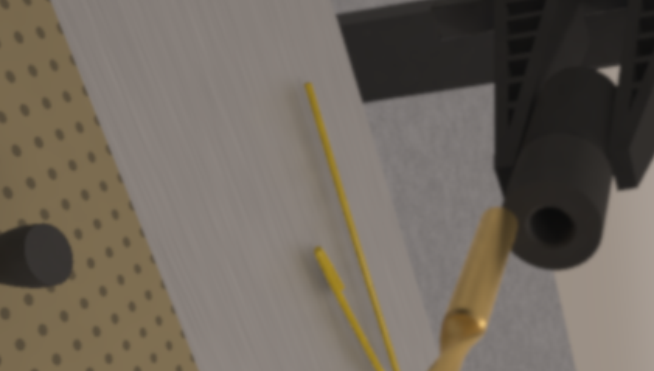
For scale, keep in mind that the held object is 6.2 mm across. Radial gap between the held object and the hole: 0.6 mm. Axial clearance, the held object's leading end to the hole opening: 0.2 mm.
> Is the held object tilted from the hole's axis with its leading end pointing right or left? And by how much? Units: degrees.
0 deg
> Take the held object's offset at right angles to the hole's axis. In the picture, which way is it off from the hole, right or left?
left
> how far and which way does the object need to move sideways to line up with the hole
8.3 mm right
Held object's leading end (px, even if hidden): (499, 220)
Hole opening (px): (550, 227)
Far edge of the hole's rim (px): (545, 244)
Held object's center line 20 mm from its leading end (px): (475, 291)
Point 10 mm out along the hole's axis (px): (542, 261)
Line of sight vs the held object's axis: 34 deg
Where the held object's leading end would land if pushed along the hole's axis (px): (499, 220)
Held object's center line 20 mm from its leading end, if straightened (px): (475, 291)
